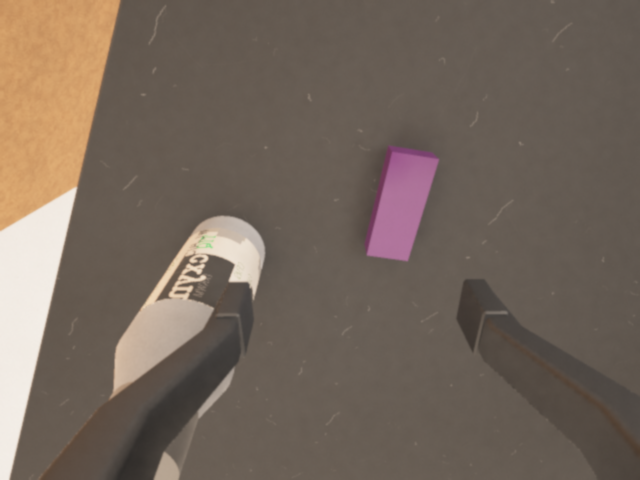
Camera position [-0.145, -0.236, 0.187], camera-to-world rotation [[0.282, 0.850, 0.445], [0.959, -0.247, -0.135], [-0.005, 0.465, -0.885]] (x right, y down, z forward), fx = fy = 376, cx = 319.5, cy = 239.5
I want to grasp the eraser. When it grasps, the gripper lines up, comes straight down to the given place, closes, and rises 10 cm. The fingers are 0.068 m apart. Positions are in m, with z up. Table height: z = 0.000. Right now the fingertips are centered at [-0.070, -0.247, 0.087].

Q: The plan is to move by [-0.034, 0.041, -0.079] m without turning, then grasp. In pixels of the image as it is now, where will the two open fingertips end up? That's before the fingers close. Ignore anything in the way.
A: [336, 120] and [484, 117]

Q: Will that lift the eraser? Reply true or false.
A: false

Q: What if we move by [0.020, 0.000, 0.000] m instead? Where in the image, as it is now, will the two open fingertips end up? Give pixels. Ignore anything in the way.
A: [272, 345] and [465, 344]

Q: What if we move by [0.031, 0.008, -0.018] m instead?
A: [307, 329] and [475, 328]

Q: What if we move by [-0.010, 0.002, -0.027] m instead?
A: [259, 235] and [438, 233]

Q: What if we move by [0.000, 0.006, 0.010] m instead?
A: [265, 316] and [489, 314]

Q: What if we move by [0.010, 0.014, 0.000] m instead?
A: [301, 316] and [504, 314]

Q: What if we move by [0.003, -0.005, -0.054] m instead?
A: [264, 237] and [411, 235]

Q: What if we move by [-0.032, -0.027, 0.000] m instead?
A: [130, 238] and [356, 235]
